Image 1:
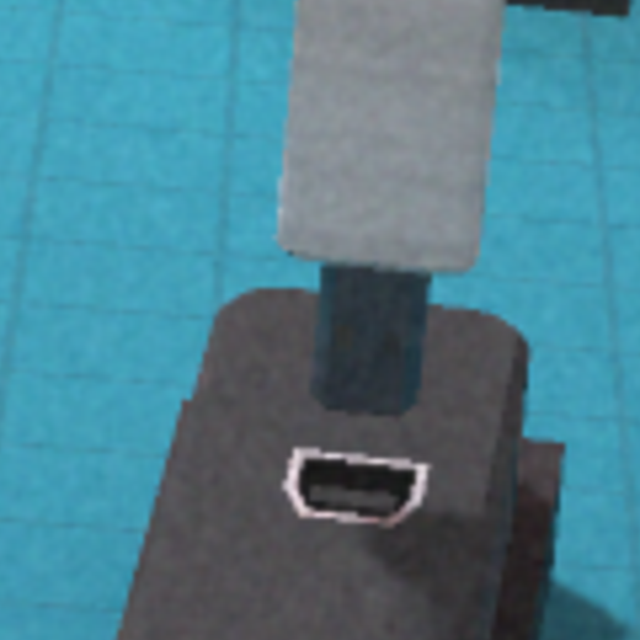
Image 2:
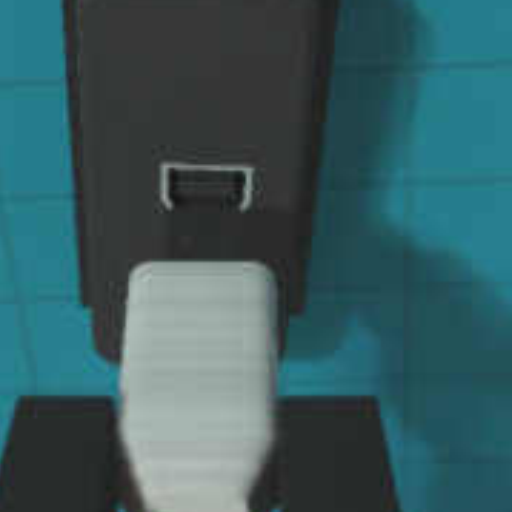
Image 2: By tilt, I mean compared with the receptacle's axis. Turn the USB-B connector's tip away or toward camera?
toward

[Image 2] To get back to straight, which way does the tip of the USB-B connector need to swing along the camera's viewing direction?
Toward the camera

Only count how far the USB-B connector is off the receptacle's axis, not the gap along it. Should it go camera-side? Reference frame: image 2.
No.
